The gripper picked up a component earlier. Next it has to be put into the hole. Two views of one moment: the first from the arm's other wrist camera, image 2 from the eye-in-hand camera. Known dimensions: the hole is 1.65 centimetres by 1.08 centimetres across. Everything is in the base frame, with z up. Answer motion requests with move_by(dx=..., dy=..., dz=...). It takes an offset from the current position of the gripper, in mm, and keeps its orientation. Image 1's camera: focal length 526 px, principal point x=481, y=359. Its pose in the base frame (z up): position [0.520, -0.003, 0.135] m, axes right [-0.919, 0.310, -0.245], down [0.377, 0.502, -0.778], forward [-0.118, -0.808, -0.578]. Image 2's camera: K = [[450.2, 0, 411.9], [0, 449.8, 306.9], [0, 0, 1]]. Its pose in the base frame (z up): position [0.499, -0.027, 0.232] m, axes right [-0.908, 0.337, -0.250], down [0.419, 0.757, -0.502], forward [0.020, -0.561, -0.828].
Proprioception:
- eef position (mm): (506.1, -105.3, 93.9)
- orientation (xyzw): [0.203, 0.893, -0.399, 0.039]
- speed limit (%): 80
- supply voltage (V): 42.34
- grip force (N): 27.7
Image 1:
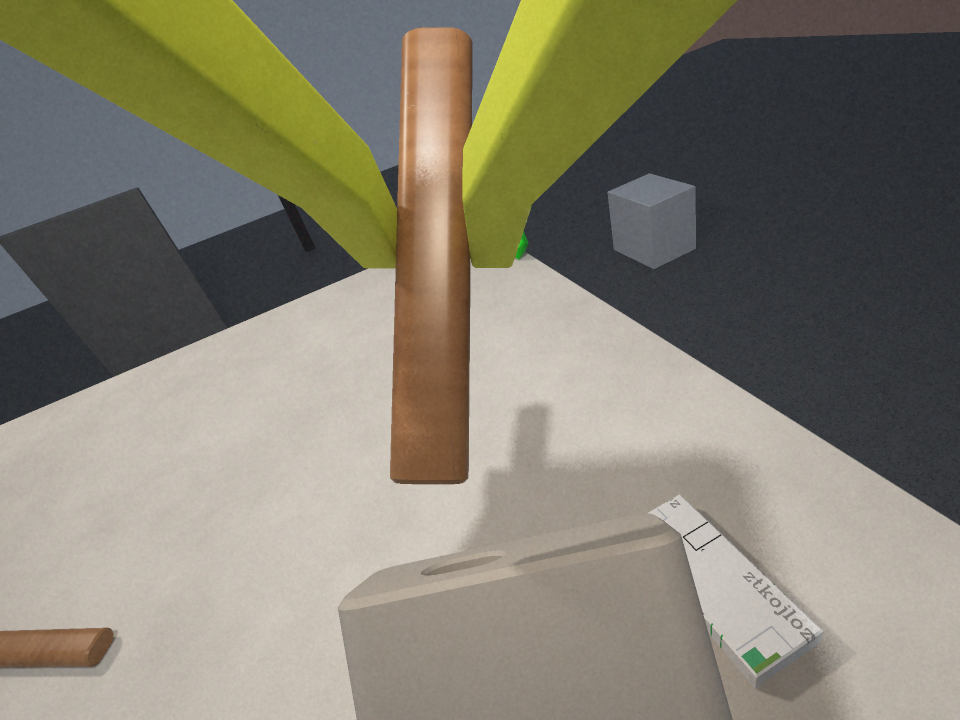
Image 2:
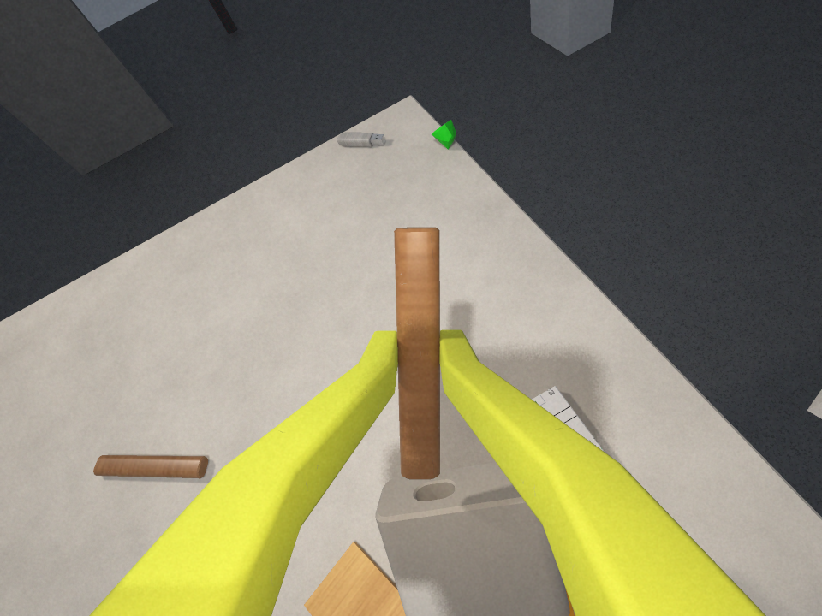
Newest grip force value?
27.7 N

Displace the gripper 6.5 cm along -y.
move_by(dx=0.0, dy=-65.0, dz=0.0)
